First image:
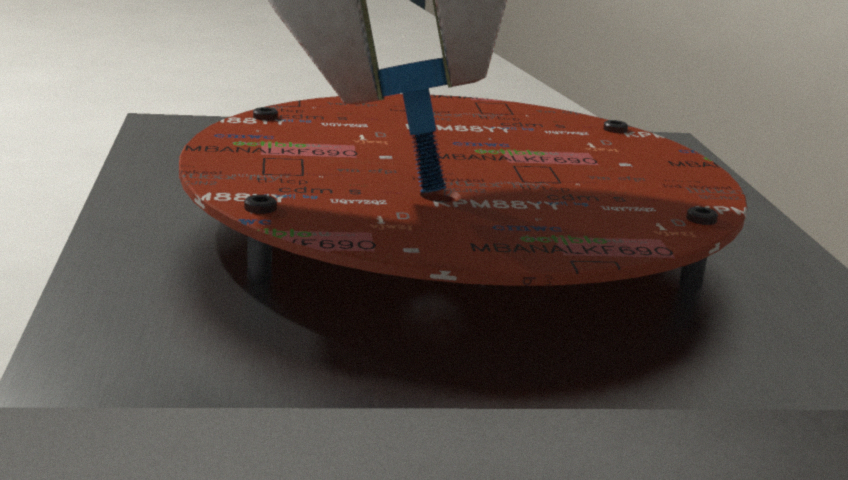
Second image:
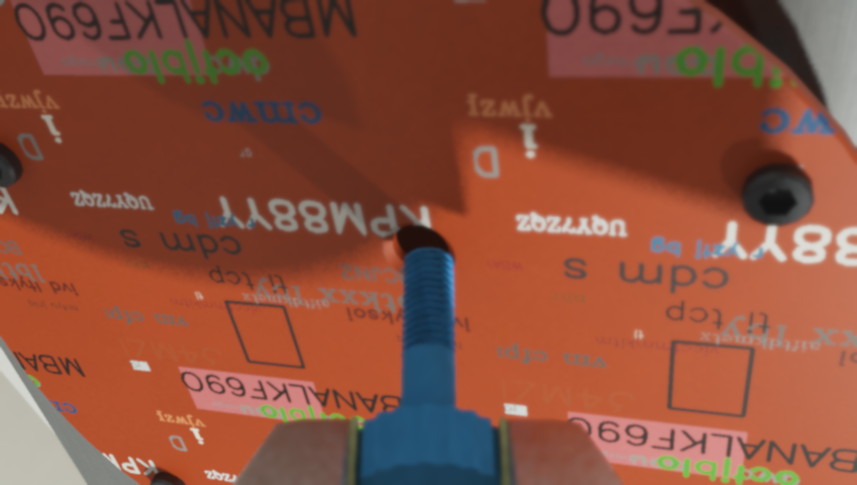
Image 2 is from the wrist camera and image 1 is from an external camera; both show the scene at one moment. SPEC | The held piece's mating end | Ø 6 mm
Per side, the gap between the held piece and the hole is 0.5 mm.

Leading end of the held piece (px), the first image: [433, 190]
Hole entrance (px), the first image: [440, 195]
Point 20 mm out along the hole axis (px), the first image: [447, 105]
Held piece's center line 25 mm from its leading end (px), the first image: [412, 75]
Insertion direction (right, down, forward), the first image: [-0.07, 0.93, 0.36]
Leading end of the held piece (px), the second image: [428, 261]
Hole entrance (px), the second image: [418, 253]
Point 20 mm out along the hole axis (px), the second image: [365, 378]
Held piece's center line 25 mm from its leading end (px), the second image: [428, 465]
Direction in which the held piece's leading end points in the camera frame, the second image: [0.00, -0.80, 0.59]
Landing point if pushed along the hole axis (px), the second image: [430, 255]
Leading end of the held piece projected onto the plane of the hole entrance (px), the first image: [433, 194]

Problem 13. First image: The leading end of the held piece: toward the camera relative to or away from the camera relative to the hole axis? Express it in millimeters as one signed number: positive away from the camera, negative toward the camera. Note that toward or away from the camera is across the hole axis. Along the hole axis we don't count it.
0.0

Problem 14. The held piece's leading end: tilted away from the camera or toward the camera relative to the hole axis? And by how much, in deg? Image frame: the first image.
Toward, 13°

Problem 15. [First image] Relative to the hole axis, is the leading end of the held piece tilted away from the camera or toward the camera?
Toward

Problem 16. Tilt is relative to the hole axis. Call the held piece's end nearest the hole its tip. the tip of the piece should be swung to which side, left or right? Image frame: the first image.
left

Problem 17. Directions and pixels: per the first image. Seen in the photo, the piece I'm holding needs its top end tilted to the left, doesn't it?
No

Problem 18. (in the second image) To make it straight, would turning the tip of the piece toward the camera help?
No

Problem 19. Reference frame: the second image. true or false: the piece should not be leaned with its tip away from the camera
false

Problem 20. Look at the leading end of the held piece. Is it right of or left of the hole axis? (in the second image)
Right

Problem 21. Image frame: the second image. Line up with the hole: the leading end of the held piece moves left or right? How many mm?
Left, 1.4 mm
